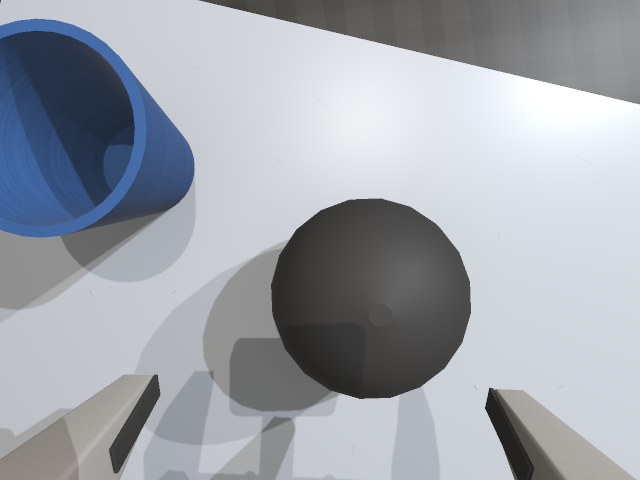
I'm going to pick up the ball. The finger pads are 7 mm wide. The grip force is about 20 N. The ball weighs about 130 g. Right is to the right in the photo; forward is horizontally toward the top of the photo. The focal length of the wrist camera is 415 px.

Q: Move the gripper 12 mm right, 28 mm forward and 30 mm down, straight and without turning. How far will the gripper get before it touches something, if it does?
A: All the way

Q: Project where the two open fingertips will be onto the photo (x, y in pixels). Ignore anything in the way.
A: (232, 266) and (490, 275)
